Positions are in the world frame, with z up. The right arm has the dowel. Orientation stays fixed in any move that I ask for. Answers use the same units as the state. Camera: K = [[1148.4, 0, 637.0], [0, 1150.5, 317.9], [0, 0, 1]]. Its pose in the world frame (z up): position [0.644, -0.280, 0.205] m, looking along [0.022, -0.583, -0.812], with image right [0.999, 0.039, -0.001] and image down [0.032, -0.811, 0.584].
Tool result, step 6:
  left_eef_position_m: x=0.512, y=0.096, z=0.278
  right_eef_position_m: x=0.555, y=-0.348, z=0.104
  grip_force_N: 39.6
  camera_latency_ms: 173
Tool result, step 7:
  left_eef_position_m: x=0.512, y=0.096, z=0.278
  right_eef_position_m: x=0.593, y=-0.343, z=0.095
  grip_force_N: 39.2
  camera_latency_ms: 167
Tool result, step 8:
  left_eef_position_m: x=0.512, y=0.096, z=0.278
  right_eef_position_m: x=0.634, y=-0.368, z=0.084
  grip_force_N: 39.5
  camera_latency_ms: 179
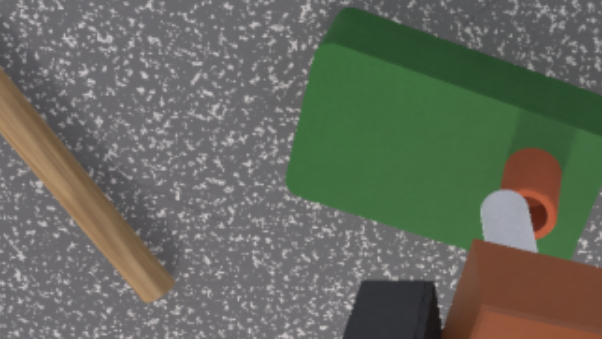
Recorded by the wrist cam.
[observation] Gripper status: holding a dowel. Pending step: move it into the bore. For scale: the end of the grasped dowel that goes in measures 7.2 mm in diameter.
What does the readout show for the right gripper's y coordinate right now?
-0.368
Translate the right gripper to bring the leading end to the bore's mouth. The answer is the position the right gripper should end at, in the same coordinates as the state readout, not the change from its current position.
x=0.635, y=-0.382, z=0.061
